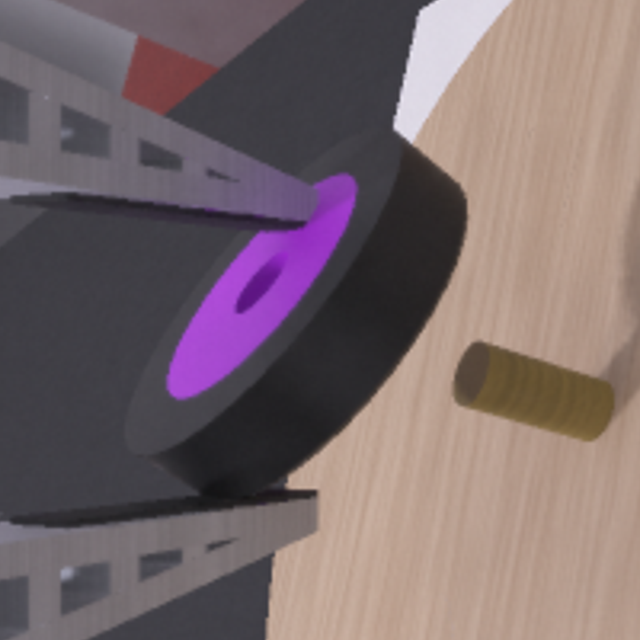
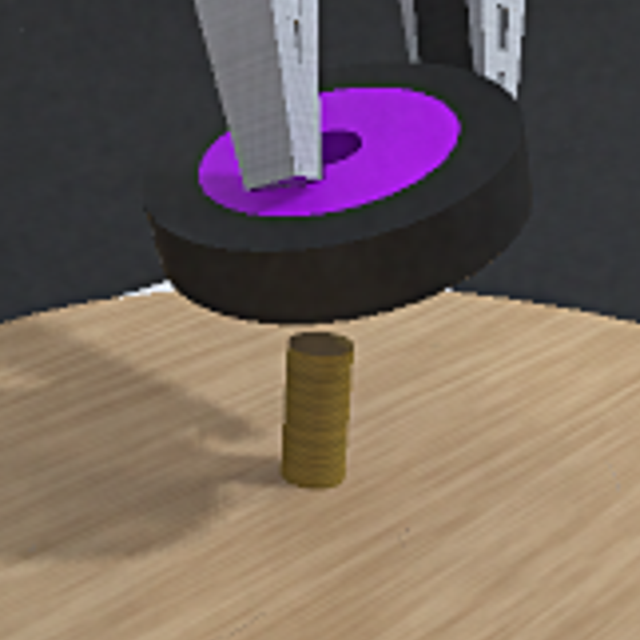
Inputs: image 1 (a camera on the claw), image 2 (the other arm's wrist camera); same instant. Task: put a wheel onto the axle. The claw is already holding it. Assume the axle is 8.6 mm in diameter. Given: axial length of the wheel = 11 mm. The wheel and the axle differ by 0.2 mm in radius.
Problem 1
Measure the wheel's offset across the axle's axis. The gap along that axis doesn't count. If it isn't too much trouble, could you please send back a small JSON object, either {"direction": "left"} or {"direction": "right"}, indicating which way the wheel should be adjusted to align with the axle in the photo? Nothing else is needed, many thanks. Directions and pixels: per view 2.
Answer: {"direction": "left"}

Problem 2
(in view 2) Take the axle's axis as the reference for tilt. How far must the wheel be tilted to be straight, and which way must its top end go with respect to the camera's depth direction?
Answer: 13 degrees, top end away from the camera

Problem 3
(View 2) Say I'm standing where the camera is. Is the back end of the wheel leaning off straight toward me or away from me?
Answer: Toward

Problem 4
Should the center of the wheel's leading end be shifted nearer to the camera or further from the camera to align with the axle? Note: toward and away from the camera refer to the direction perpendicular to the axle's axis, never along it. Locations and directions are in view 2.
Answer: further

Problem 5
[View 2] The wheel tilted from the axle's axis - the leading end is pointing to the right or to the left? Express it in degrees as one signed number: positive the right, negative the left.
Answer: +13

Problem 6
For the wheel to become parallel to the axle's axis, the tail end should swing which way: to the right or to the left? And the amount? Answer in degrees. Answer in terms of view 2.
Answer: right, 13 degrees
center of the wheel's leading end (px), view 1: [334, 335]
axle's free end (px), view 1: [470, 373]
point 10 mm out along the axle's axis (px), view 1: [398, 351]
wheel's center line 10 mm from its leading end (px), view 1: [265, 285]
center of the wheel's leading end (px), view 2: [340, 221]
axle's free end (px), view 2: [320, 343]
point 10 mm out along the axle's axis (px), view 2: [325, 271]
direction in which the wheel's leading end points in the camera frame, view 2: [0.28, 0.84, 0.48]
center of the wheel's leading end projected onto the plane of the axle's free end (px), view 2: [332, 348]
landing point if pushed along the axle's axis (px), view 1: [462, 373]
